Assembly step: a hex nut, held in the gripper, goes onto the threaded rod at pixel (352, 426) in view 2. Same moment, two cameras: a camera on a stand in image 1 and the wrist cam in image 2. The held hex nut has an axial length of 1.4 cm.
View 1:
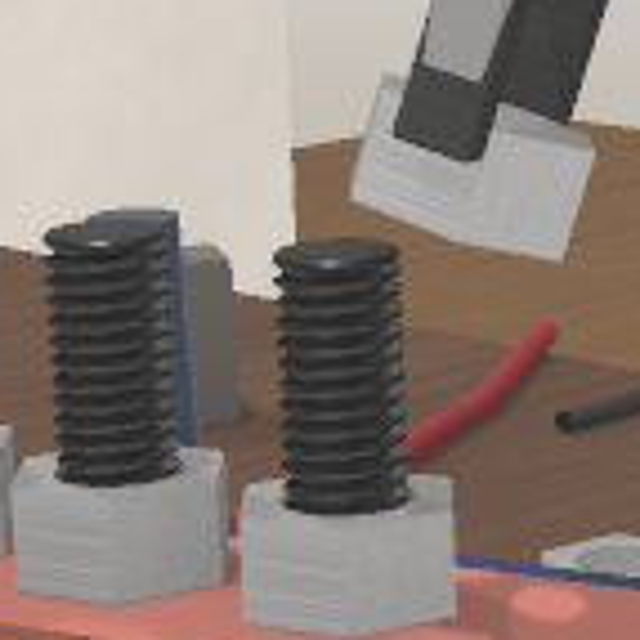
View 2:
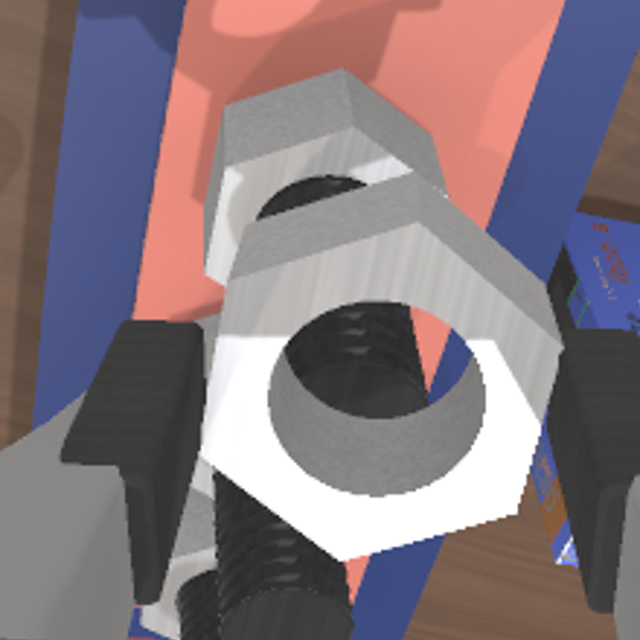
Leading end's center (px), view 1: (454, 221)
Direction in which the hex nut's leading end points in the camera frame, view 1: [-0.30, 0.93, 0.19]
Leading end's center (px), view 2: (378, 332)
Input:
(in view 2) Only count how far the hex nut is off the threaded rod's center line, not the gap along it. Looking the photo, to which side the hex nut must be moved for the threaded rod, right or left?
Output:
Left
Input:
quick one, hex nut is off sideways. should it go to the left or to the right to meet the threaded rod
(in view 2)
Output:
to the left
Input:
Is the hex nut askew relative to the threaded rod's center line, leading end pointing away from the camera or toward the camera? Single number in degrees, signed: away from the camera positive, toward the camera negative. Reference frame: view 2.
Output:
18
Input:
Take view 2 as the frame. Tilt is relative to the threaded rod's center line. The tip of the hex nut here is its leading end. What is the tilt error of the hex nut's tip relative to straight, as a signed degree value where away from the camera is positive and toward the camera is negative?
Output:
+18°
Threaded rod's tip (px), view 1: (336, 249)
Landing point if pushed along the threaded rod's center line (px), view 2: (372, 300)
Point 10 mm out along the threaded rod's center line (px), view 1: (333, 167)
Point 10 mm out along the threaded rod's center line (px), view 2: (363, 504)
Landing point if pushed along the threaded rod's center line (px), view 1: (455, 256)
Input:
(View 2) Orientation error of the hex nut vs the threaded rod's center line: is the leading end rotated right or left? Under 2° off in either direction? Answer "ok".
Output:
Right
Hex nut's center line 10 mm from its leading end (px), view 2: (377, 382)
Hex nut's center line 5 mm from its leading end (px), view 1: (466, 181)
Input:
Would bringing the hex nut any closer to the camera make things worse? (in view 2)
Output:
Yes
